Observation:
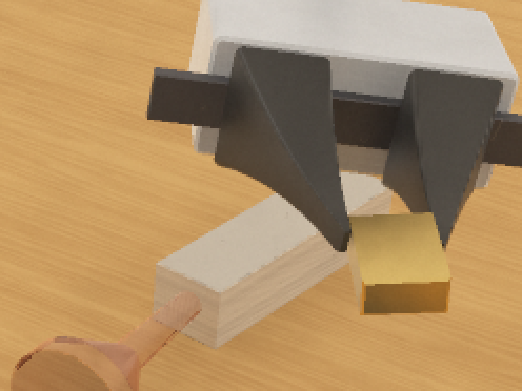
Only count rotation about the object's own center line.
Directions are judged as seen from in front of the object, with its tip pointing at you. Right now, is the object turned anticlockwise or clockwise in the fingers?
Anticlockwise

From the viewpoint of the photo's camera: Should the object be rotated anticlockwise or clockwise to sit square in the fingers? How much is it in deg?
Clockwise, 11°
